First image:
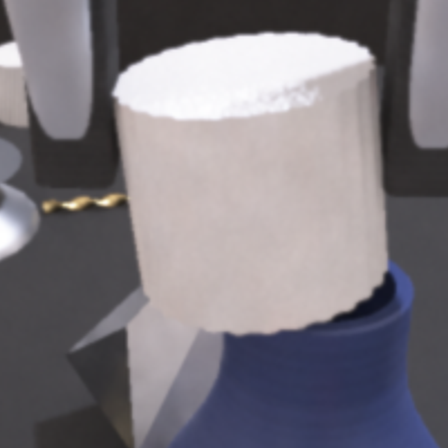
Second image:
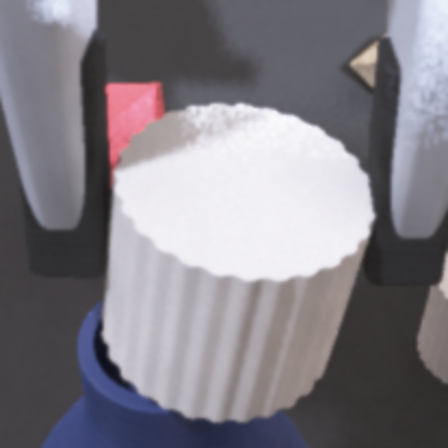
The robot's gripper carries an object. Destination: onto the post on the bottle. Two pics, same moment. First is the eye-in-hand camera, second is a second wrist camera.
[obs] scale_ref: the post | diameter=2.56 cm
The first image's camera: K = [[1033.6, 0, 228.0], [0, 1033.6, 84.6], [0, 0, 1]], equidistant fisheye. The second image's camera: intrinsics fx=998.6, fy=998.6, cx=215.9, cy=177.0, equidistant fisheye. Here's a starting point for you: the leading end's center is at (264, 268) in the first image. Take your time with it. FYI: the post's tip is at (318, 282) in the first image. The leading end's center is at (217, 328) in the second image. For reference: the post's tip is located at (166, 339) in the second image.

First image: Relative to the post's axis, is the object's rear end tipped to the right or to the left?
Left

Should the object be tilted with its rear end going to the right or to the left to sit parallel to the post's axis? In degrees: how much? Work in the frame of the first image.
Right, 7 degrees

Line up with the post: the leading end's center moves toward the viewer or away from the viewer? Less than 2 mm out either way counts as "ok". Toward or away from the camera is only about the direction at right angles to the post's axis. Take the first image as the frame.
ok

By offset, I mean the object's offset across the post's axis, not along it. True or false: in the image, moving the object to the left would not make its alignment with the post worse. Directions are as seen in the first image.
False

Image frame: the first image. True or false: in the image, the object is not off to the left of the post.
False

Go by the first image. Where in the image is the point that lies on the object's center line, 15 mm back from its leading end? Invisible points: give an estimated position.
(253, 164)

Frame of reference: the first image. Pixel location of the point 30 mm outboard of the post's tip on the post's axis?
(330, 67)

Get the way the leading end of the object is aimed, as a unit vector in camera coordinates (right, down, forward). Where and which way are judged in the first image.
[0.11, 0.94, 0.31]

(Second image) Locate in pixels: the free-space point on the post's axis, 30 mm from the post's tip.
(158, 180)

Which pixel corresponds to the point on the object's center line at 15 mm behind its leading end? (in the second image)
(232, 254)

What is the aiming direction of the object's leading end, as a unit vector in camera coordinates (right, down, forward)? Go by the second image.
[-0.13, 0.75, 0.65]

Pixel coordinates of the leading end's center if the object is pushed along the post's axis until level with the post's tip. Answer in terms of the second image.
(217, 338)

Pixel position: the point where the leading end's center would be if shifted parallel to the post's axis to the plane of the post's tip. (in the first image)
(264, 282)

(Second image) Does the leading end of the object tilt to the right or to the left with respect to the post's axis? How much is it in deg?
Left, 7 degrees
